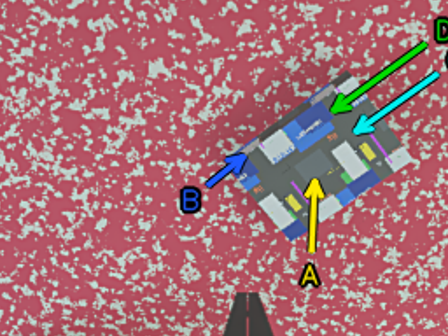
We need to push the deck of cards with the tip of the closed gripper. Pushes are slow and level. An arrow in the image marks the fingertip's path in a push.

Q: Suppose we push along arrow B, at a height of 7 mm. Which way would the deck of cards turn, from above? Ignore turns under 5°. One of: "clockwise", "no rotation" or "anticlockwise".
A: clockwise
